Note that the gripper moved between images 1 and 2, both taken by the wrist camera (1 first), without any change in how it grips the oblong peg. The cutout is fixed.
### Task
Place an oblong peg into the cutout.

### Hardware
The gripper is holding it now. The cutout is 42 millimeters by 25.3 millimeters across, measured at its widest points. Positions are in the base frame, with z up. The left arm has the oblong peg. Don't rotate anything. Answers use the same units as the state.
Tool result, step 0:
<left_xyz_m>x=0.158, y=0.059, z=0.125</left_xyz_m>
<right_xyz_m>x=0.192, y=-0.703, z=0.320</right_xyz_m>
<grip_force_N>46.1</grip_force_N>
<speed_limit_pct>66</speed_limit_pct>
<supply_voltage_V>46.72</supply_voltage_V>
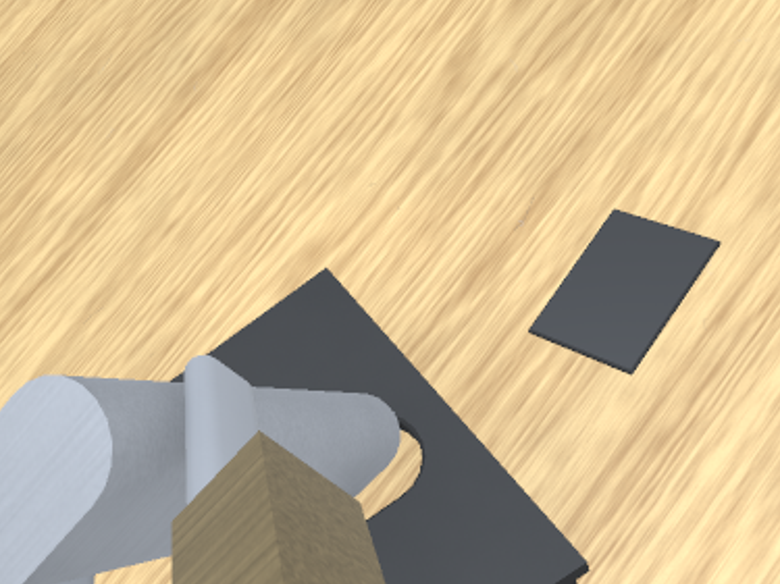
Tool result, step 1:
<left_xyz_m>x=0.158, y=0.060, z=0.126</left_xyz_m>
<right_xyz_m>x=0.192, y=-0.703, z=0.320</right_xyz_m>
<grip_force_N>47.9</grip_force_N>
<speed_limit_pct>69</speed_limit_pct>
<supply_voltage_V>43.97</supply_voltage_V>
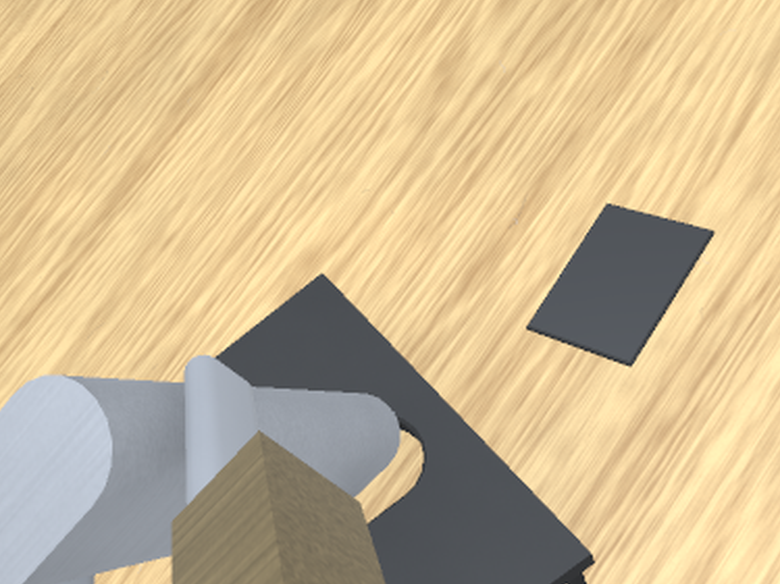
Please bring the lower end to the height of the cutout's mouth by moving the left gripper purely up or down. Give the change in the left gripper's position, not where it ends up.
x=0.000, y=0.000, z=-0.011

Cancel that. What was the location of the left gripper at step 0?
x=0.158, y=0.059, z=0.125
